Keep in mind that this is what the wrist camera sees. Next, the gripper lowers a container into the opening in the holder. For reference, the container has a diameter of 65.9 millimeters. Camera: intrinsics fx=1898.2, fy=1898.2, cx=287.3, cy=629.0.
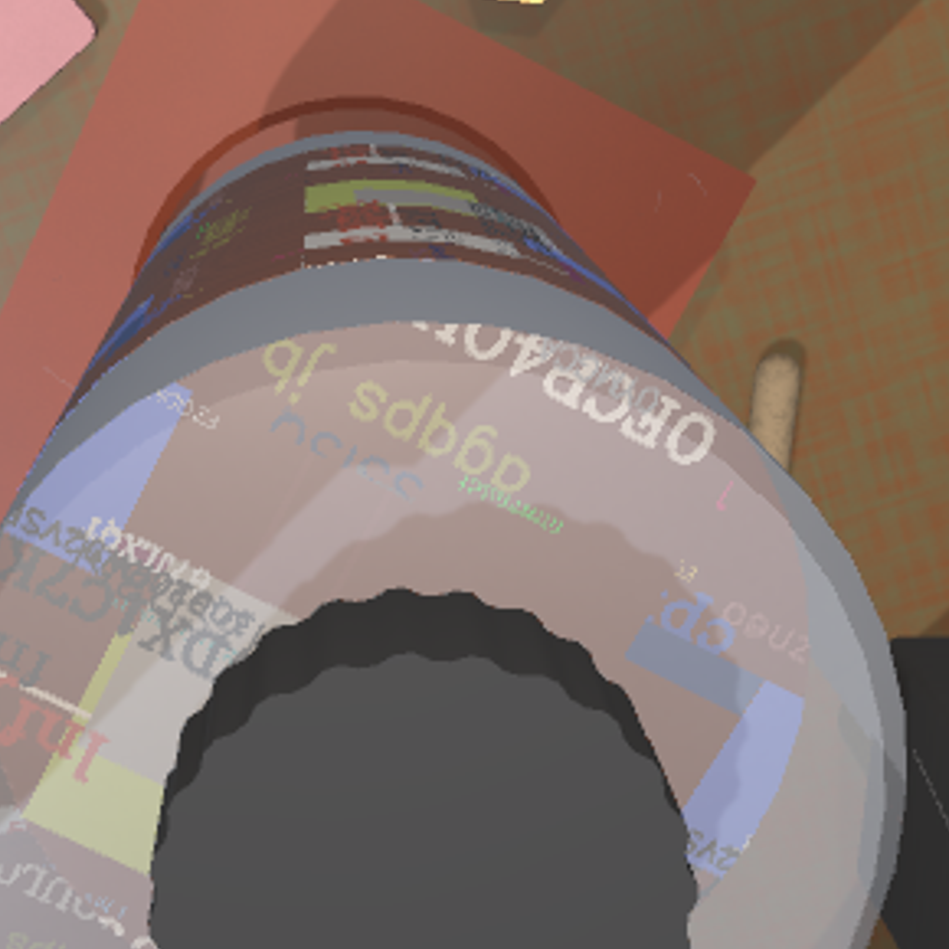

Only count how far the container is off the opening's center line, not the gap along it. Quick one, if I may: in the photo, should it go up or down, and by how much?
Down, 2 mm
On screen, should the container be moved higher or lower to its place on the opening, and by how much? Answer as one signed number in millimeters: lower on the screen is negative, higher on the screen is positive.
-2 mm
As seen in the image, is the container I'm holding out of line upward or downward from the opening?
upward
